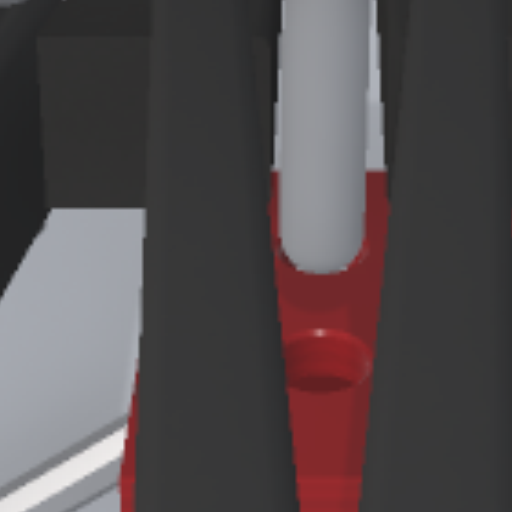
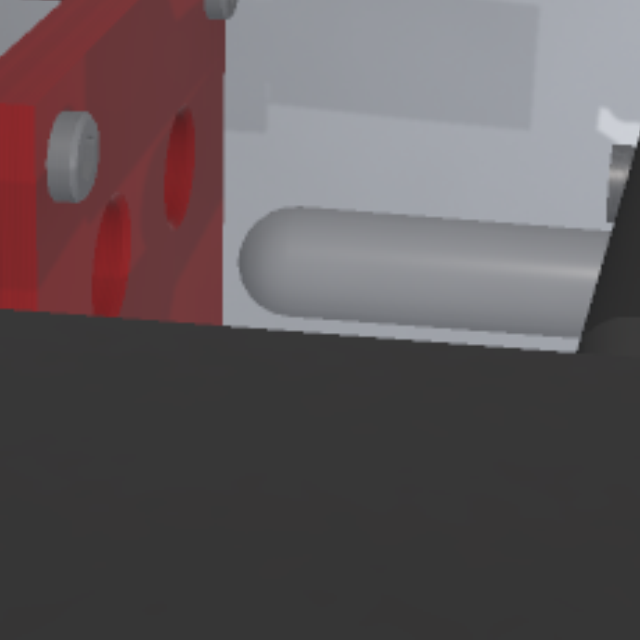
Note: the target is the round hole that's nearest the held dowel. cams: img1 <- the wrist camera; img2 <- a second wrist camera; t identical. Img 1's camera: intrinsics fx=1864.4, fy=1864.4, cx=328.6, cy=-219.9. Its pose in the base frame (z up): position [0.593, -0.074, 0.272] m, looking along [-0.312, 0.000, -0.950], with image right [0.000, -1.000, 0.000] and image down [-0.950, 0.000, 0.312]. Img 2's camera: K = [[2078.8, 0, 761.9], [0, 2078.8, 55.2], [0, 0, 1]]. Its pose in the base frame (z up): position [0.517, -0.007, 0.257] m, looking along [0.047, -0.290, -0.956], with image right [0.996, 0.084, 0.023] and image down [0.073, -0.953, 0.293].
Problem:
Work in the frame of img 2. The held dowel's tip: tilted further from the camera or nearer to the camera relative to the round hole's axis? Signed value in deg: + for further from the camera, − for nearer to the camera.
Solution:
-1.8
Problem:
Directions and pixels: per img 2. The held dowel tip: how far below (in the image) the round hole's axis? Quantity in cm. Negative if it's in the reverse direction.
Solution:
-0.11
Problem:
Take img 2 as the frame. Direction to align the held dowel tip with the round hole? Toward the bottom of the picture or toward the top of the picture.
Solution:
down
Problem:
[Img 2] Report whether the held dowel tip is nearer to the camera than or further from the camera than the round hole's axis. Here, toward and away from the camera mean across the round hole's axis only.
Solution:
further
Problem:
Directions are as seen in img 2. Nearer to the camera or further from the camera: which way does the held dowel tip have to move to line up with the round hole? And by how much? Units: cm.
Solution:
nearer, 0.27 cm
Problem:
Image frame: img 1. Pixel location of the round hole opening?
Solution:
(320, 359)
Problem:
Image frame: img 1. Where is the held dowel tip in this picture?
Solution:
(321, 267)
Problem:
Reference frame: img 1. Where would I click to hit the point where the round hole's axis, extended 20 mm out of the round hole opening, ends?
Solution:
(320, 189)
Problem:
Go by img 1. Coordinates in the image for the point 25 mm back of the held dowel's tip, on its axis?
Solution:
(326, 44)
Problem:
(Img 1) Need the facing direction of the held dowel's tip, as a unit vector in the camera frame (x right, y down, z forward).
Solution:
[-0.02, 0.96, 0.29]
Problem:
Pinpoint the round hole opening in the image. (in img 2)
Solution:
(112, 263)
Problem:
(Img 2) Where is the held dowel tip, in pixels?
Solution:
(240, 257)
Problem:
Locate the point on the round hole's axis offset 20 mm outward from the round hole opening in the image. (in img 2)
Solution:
(373, 280)
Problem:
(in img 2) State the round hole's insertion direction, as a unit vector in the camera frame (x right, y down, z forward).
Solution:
[-1.00, -0.07, -0.05]
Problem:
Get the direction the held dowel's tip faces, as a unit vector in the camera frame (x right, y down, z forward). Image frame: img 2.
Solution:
[-0.99, -0.09, -0.08]
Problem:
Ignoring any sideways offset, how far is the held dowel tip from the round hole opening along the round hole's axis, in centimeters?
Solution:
0.92 cm
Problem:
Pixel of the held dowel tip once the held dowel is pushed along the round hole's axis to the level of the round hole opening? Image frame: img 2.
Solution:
(122, 249)
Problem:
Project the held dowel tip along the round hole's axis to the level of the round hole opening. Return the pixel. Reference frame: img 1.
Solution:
(321, 343)
